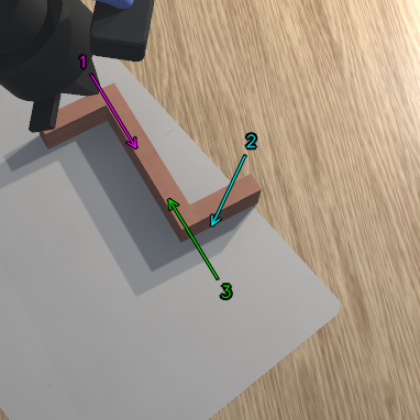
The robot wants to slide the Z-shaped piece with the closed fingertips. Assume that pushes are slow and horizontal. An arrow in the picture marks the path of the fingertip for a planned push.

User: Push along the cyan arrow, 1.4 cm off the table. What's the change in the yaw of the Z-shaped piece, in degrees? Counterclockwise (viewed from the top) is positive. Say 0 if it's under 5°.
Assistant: -21
